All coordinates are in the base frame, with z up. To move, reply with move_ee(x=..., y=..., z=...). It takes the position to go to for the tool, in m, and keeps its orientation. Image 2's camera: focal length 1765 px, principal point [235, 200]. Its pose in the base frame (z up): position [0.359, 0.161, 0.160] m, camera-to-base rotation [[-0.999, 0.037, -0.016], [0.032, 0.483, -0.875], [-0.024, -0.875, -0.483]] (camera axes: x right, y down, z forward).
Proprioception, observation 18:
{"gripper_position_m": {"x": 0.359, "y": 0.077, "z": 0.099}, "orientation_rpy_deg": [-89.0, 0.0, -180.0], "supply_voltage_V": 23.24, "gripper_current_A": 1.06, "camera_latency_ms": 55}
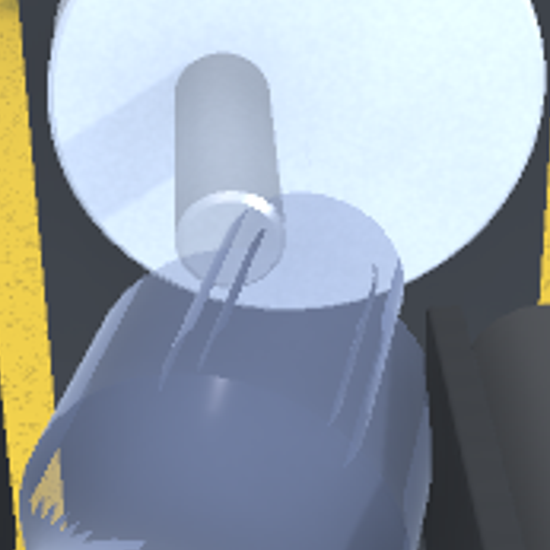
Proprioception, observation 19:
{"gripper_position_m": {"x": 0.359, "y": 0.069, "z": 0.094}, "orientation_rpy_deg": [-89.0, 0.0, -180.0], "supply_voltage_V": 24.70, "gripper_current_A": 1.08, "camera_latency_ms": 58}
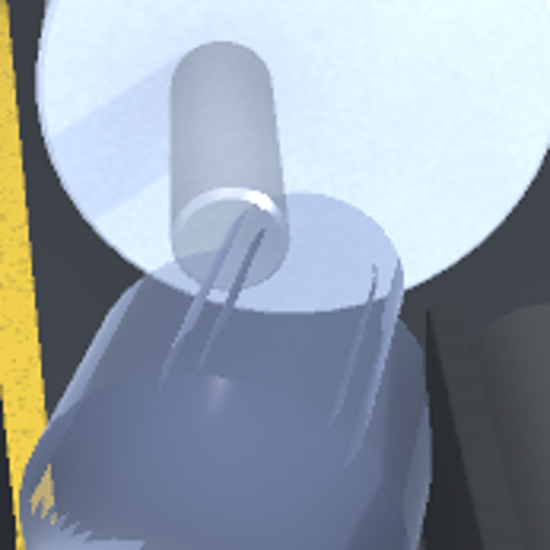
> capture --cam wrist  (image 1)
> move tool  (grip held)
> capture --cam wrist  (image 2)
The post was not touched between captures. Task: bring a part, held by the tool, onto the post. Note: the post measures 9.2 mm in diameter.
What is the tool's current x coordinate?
0.359 m

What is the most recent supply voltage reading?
24.70 V

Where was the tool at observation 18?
{"x": 0.359, "y": 0.077, "z": 0.099}
